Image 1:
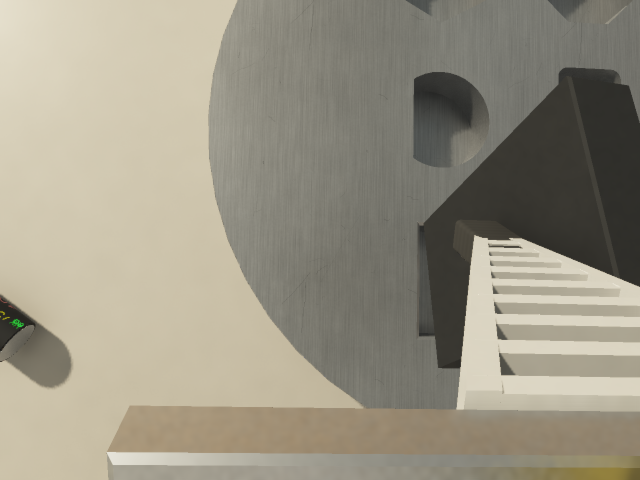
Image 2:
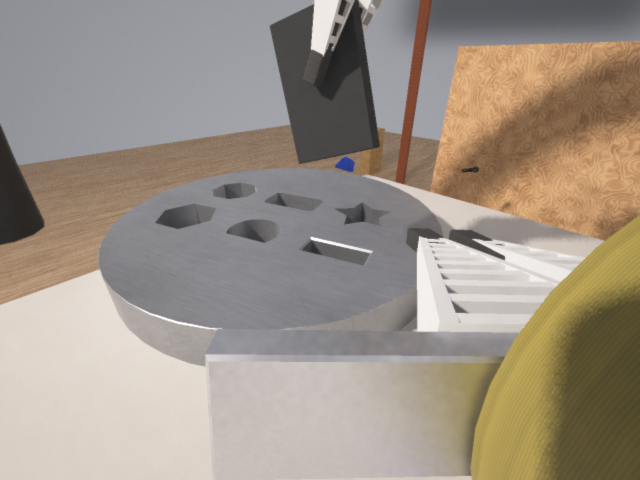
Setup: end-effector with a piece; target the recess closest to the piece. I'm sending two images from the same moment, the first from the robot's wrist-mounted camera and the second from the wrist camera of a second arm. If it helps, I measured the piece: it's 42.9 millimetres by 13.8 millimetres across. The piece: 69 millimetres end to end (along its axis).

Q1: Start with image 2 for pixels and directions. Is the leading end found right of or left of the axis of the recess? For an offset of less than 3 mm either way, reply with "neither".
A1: neither
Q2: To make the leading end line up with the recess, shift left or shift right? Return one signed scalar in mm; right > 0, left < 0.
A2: 0
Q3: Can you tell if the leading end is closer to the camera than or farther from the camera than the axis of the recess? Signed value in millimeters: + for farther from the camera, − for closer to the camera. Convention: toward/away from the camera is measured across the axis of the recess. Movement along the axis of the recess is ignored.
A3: -18
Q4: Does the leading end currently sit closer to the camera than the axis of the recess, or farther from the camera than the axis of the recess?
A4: Closer
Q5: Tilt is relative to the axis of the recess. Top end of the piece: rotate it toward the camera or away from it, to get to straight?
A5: Toward
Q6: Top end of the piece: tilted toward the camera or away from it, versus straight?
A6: Away
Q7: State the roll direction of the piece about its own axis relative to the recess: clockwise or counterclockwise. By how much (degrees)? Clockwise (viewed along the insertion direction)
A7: 0°
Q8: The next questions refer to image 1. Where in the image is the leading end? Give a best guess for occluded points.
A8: (451, 293)
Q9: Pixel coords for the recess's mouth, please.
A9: (440, 280)
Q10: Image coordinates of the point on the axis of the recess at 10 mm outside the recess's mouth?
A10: (447, 280)
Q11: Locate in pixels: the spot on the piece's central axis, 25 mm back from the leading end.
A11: (496, 263)
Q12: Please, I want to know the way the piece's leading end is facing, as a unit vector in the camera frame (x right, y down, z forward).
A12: [-0.23, 0.38, 0.90]
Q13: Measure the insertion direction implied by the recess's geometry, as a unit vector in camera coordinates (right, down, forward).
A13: [-0.07, 0.10, 0.99]
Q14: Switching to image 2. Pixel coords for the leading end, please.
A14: (338, 155)
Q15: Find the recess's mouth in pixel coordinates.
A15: (335, 250)
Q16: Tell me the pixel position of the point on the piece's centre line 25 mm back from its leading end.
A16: (329, 107)
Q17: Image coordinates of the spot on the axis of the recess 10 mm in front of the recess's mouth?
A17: (336, 238)
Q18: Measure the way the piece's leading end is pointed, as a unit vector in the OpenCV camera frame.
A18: [0.20, 0.95, 0.24]
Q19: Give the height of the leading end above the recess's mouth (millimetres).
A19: 72
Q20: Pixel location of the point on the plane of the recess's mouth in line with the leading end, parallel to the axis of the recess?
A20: (334, 265)
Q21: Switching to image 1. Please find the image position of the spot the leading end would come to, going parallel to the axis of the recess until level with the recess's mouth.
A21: (399, 294)
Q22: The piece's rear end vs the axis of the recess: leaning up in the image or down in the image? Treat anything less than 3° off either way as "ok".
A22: Up
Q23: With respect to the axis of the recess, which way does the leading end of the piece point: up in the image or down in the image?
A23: Down
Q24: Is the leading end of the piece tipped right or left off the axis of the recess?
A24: Left
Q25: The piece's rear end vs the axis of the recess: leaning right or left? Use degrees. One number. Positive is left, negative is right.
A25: -10
